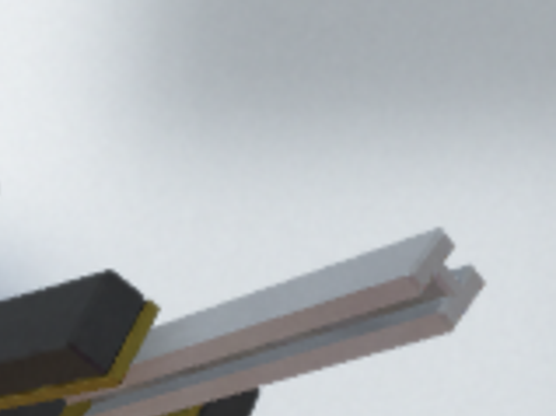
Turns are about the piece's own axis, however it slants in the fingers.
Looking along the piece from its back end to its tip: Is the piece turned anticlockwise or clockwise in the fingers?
anticlockwise
